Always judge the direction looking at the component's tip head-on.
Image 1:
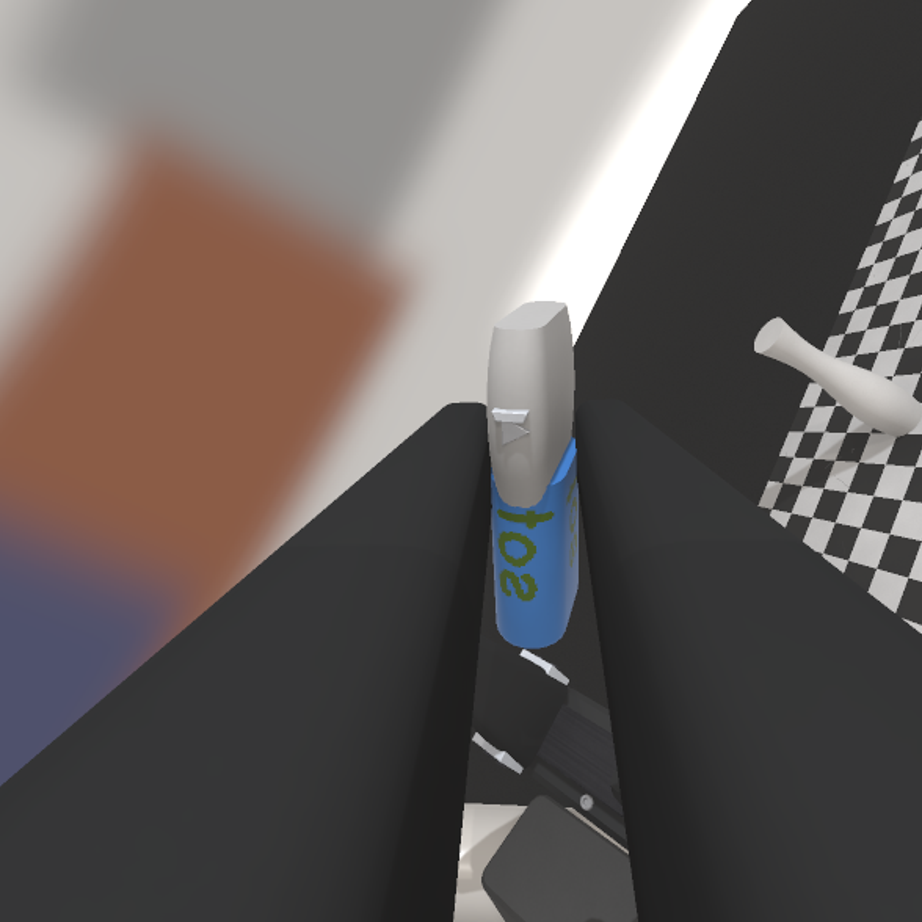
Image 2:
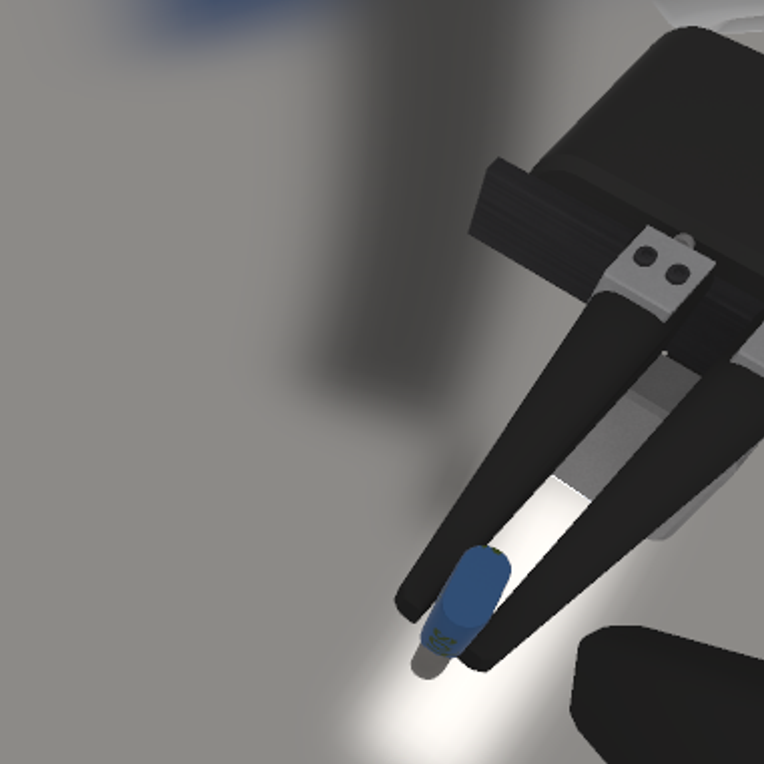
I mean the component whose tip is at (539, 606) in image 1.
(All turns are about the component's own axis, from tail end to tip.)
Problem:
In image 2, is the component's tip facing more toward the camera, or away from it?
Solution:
toward
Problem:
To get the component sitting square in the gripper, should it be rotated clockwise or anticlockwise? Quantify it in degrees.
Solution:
clockwise, 14°
